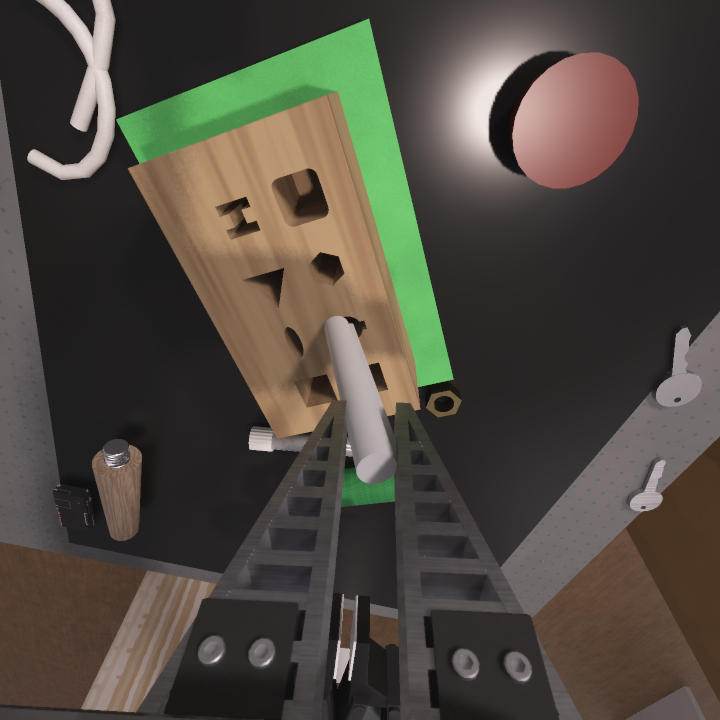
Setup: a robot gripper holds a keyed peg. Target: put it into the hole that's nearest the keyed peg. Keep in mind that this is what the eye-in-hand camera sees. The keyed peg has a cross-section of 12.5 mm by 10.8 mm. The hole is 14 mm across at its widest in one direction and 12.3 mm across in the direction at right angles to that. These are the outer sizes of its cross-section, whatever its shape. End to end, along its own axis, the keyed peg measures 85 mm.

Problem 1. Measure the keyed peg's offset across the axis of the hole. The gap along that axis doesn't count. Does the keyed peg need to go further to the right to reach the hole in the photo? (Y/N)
Y

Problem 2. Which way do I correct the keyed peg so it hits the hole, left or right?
right

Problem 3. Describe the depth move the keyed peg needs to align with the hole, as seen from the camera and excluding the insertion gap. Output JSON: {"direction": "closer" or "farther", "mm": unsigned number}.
{"direction": "farther", "mm": 1}

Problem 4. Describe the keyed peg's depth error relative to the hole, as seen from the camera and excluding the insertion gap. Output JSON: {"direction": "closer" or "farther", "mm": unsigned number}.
{"direction": "closer", "mm": 1}

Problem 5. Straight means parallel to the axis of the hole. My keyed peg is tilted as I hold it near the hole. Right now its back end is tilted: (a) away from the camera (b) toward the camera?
b

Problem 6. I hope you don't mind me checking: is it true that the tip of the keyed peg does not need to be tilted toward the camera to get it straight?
No

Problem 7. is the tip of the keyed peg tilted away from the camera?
yes

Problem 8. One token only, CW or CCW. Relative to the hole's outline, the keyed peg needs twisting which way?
CCW

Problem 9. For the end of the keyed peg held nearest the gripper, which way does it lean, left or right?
right
